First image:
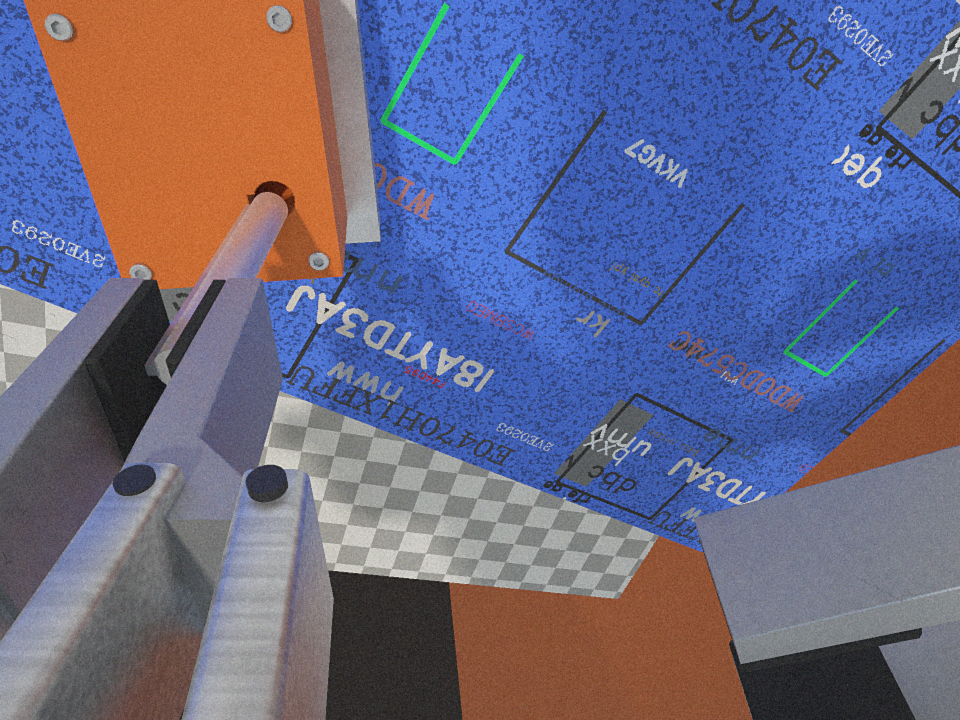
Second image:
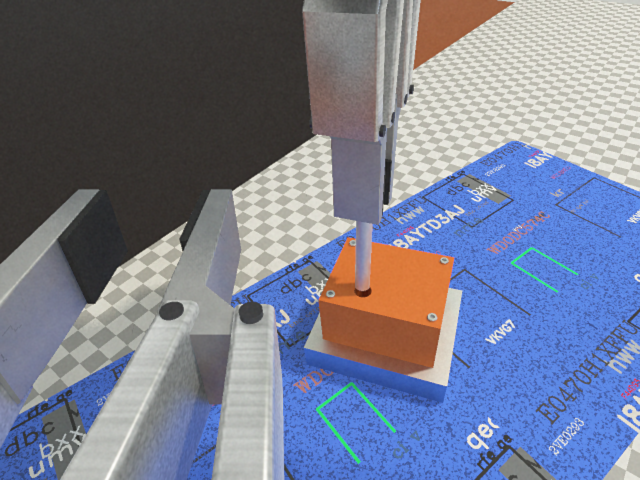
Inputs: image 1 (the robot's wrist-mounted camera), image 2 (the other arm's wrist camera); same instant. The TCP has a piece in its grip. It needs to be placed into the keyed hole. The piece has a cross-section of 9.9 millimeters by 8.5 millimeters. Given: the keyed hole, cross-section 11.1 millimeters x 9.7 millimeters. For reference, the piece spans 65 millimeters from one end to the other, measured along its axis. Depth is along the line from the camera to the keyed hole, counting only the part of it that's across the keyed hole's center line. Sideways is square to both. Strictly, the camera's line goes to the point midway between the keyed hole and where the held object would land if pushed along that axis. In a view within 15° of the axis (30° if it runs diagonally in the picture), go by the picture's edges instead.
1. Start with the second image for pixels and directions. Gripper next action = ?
Swing the piece's rear end 6 deg nearer to the camera, pivoting on its leading end. Move the piece 1 mm nearer to the camera. Then guide it straight in.
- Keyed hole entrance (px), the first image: (274, 200)
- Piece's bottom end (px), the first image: (270, 208)
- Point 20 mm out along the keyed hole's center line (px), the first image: (264, 236)
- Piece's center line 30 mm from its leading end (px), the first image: (236, 269)
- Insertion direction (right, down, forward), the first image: [-0.12, -0.58, 0.80]
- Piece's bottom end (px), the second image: (362, 285)
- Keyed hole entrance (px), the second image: (363, 290)
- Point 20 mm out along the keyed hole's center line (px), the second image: (362, 266)
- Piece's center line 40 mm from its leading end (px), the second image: (364, 227)
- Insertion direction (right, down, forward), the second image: [0.05, 0.74, 0.67]
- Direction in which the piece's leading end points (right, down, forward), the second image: [0.02, 0.81, 0.58]
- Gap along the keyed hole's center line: 3 mm
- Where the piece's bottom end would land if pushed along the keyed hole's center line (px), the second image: (362, 289)
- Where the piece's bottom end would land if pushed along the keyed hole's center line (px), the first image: (271, 203)
